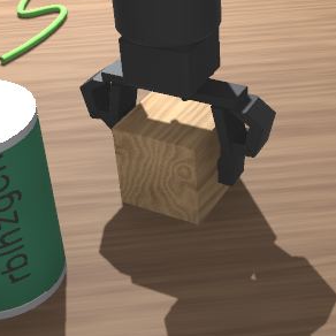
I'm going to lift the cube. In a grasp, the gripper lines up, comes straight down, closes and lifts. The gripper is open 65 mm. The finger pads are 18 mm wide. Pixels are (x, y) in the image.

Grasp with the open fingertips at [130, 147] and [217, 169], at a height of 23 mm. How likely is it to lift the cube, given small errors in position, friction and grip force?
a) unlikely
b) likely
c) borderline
c
